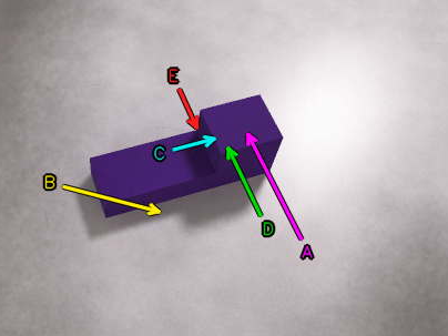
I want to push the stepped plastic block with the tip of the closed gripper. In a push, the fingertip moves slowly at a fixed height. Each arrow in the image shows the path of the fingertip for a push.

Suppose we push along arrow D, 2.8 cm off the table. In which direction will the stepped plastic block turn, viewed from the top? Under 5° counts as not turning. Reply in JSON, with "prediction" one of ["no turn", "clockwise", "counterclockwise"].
{"prediction": "counterclockwise"}
